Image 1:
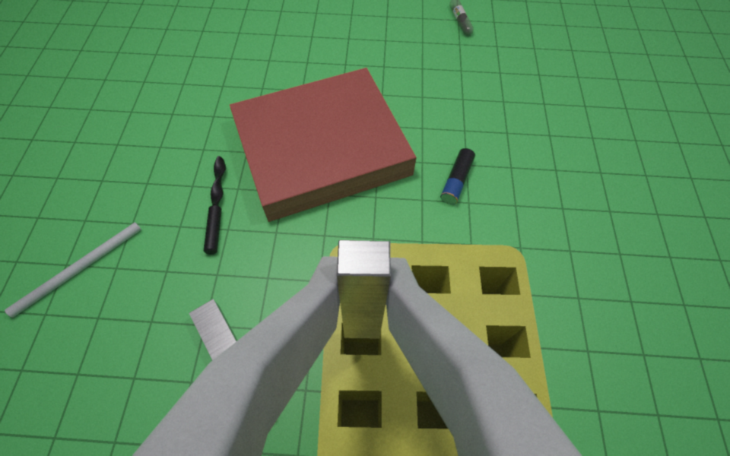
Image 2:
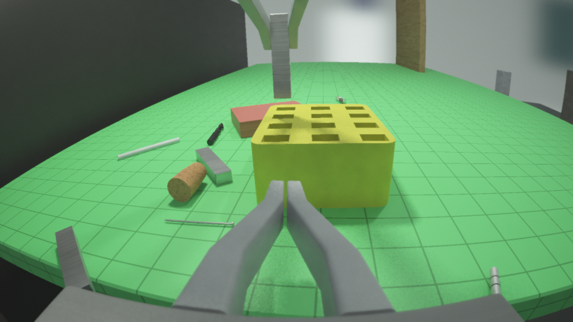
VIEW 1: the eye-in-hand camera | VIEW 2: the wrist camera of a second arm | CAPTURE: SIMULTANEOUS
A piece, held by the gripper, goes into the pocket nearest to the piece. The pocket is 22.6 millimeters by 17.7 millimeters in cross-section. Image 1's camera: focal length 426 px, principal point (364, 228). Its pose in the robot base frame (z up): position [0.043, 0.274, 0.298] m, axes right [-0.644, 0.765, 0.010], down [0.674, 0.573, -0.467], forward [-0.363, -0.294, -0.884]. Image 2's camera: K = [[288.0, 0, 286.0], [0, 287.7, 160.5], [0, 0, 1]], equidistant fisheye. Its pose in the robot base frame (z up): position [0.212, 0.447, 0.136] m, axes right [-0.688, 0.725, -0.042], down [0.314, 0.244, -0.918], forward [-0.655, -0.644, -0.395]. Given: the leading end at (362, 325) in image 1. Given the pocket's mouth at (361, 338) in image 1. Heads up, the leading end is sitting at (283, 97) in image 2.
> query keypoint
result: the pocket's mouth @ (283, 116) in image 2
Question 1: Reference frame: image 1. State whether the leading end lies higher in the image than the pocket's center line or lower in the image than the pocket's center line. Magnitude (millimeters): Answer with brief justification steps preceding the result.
Leading end at (362, 325), pocket at (361, 338)
Gap along the axis ≈ 20.1 mm
Pushed straight in, it lands at (362, 335)
Its miss has a component of 3.3 px up in the image
Scale that way ≈ 1.8 px/mm
Offset = 3.3 / 1.8 = 1.8 mm
Answer: 1.8 mm higher
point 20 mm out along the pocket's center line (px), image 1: (361, 329)
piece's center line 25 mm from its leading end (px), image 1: (362, 311)
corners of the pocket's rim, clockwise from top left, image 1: (341, 322), (381, 323), (381, 355), (340, 354)
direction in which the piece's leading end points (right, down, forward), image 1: [-0.01, 0.47, 0.88]
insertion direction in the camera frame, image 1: [-0.01, 0.47, 0.88]
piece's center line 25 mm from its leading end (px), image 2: (282, 74)
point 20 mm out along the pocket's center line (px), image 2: (282, 98)
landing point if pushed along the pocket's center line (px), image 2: (283, 115)

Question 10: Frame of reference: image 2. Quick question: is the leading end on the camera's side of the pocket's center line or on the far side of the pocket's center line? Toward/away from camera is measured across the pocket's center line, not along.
far side

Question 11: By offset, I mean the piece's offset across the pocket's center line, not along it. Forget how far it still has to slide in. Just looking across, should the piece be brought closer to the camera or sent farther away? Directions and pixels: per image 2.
closer
